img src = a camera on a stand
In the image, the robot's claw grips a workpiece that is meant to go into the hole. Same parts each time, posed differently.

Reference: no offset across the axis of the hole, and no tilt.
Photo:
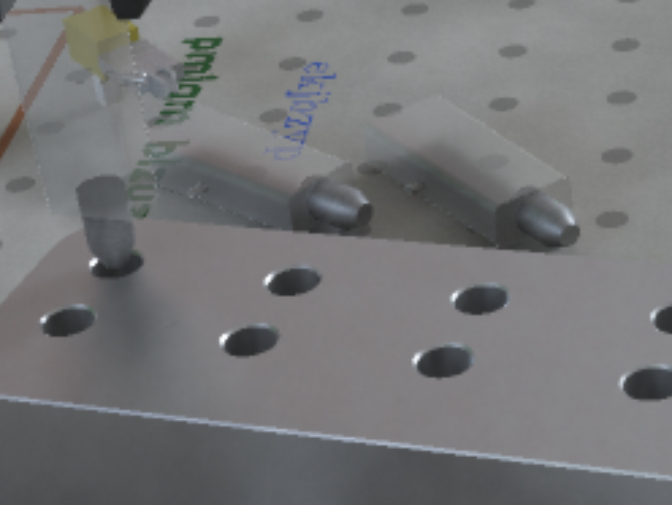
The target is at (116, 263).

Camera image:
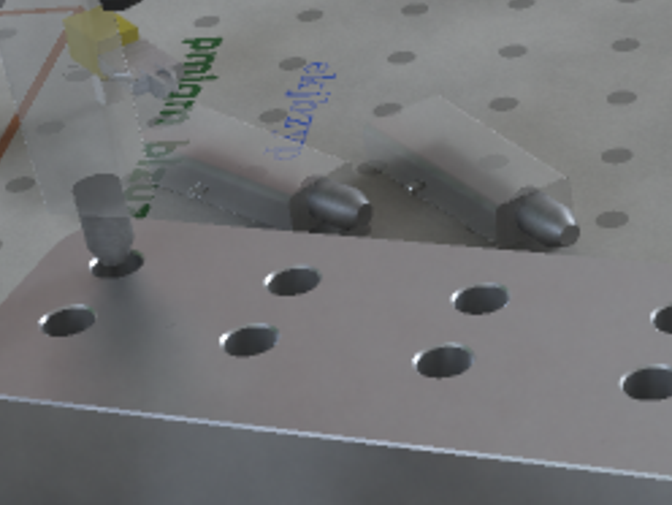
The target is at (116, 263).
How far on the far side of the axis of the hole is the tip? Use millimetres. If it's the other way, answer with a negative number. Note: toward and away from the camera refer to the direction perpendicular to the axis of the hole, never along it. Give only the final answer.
0

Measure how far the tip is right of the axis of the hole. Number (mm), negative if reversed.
0
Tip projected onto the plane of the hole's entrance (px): (116, 264)

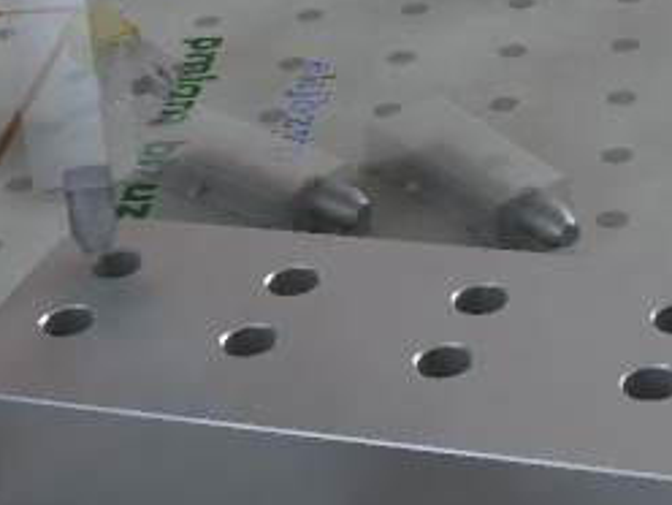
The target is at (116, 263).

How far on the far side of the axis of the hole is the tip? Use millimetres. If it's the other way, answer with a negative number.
3

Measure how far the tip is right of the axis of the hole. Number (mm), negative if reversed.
-3
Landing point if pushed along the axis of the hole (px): (99, 258)

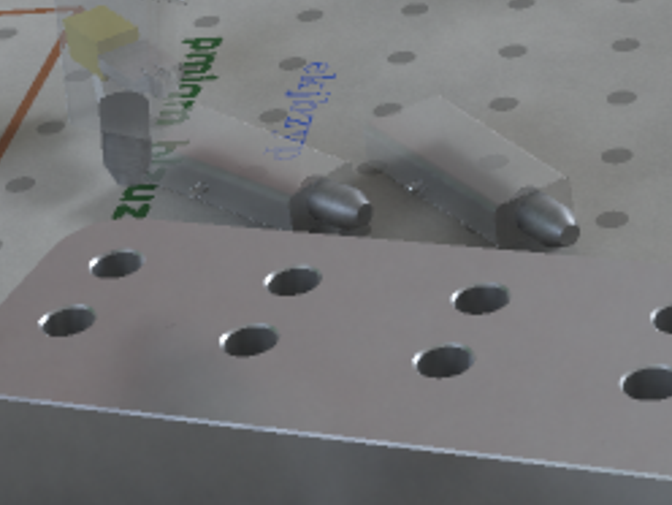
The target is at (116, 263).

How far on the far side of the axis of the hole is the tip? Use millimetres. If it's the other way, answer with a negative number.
-2

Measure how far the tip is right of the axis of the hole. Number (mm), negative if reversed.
5
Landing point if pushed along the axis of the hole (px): (146, 262)

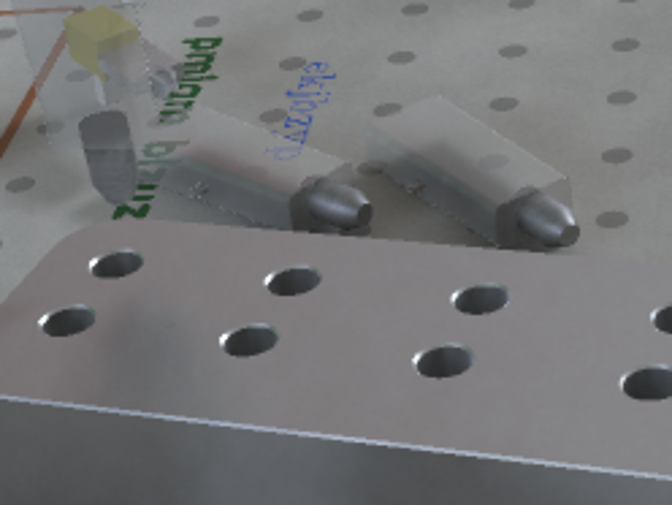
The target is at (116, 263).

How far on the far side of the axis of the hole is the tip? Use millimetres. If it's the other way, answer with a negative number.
1

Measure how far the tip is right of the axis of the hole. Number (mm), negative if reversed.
3
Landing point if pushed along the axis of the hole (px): (133, 256)

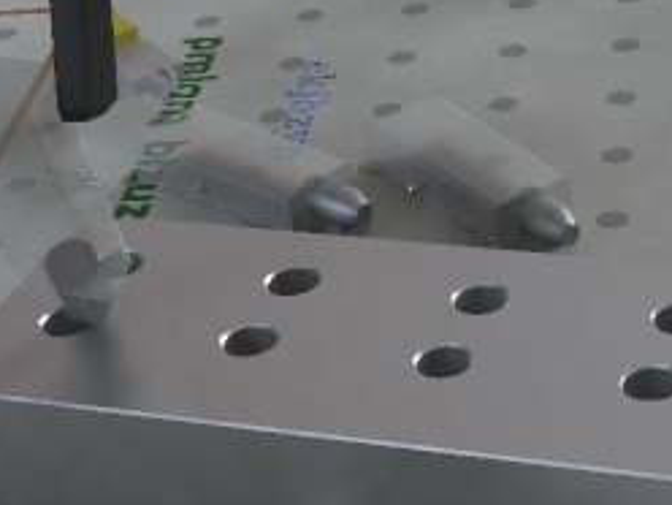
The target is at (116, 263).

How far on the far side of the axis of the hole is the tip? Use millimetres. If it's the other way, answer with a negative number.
-15

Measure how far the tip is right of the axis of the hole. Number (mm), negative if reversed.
-5
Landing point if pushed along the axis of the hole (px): (96, 318)

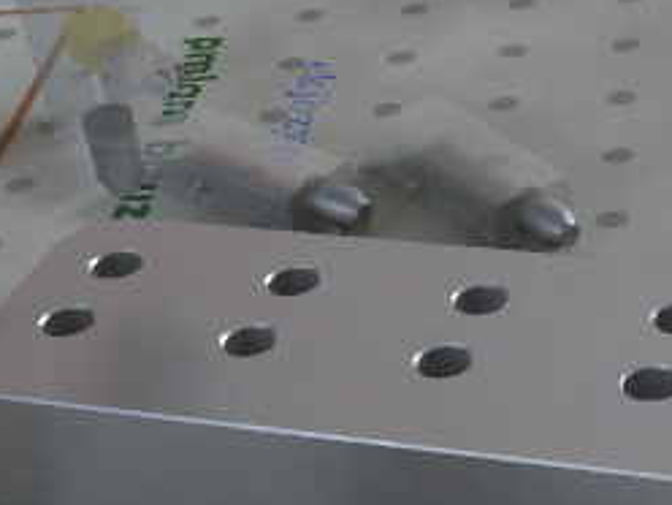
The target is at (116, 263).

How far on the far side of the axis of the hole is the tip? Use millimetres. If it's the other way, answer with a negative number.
1

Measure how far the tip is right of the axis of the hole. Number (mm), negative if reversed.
4
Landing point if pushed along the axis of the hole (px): (139, 256)

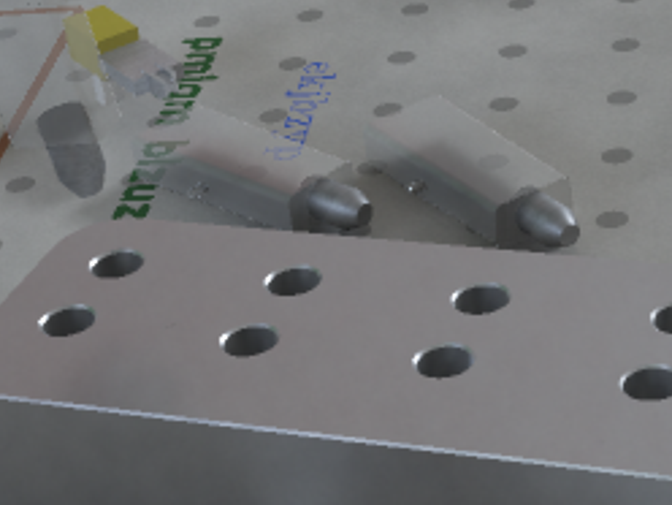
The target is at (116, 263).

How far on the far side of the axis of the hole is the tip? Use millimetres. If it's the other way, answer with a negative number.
-5

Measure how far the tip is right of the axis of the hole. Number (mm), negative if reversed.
-2
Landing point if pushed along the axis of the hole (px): (109, 280)
